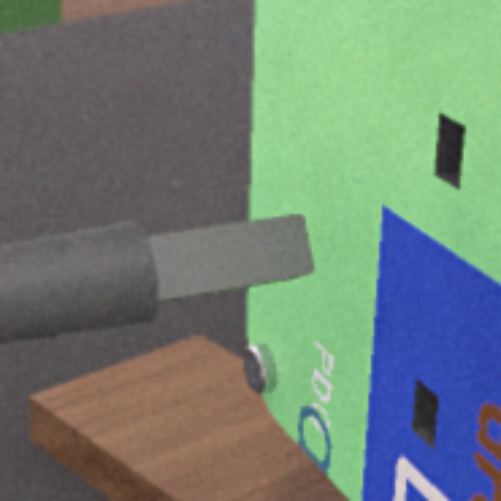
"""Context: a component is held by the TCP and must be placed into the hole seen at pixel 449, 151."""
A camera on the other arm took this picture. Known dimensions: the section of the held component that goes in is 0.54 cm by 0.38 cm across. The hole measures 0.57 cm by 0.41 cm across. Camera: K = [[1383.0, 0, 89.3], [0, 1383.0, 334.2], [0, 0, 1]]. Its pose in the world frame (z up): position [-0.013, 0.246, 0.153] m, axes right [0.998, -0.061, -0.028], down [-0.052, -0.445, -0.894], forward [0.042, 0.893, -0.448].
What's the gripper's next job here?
Turn the component 29° clockwise, as seen from its rear end. Shift the component 6.1 mm up in the image and 6.4 mm toward the camera. Then slide it straight in.
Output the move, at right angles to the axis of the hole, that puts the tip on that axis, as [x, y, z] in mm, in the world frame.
[0.9, -3.3, 8.1]
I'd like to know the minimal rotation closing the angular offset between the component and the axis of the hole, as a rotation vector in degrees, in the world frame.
[0, 0, 0]
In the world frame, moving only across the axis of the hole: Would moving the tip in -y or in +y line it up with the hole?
-y
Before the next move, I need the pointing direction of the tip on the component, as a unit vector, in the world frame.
[0.97, 0.26, 0.00]
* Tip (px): [301, 245]
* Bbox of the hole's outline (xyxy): [433, 112, 465, 190]
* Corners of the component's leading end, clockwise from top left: [289, 222], [304, 216], [315, 270], [299, 274]
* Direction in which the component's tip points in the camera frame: [0.95, -0.17, 0.27]
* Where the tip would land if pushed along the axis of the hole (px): [421, 226]
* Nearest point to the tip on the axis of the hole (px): [324, 169]
